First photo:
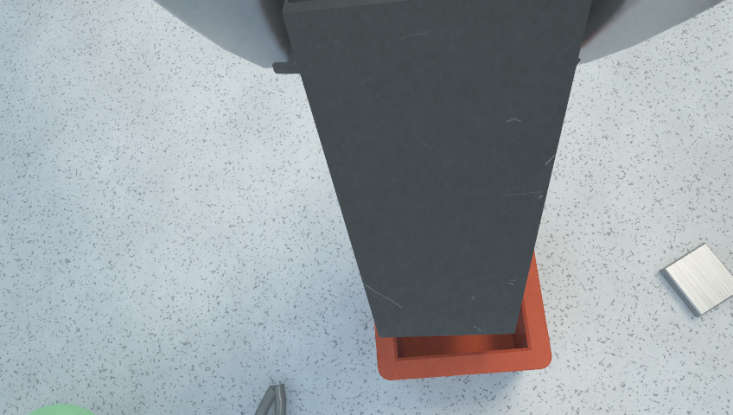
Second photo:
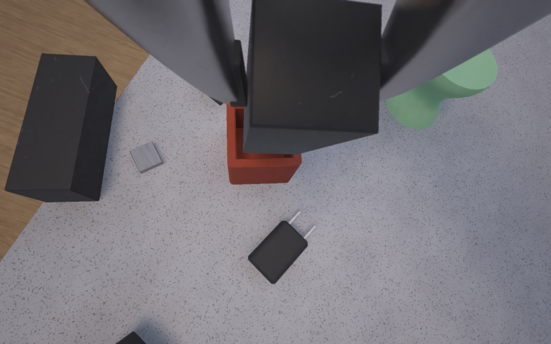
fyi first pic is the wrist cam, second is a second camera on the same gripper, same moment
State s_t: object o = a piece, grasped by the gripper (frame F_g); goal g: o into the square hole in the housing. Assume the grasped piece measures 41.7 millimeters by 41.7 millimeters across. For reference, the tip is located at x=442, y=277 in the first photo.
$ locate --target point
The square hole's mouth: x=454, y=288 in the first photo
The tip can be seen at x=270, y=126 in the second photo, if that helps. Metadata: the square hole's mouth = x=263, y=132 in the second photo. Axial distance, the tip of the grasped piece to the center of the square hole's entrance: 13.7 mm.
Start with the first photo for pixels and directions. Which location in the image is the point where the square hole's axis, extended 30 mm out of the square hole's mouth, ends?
x=457, y=273
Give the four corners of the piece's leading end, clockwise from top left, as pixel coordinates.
x=383, y=230, x=496, y=224, x=510, y=332, x=382, y=335
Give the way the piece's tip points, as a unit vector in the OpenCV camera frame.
[0.13, 0.57, 0.81]
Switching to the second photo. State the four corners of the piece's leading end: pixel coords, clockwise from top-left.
x=245, y=98, x=297, y=102, x=295, y=153, x=244, y=151
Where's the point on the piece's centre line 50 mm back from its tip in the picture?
x=281, y=112
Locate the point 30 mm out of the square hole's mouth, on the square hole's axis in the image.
x=267, y=113
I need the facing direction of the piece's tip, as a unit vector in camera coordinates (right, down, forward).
[-0.14, -0.01, 0.99]
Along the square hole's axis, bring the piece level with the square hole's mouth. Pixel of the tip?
x=268, y=134
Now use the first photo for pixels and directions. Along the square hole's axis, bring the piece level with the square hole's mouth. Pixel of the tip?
x=441, y=283
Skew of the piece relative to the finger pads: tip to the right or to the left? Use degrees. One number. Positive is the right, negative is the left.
8
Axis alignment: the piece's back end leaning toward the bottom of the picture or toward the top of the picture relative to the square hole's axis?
up
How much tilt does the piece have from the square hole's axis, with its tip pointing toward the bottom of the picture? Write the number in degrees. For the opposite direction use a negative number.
18
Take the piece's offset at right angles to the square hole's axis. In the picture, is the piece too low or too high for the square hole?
It's too high in the picture.
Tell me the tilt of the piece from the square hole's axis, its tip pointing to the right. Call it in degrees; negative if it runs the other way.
1
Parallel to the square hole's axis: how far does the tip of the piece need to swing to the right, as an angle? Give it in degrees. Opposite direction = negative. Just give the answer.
-1
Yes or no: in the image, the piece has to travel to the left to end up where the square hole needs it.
No
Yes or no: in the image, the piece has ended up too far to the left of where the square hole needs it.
Yes
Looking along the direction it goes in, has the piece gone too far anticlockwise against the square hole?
No
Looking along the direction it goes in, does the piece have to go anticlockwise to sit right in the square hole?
Yes
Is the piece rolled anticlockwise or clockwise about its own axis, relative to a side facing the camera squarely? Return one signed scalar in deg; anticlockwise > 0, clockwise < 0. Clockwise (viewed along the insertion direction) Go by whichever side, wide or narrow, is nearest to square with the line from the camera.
1
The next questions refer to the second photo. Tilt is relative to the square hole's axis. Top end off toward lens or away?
toward
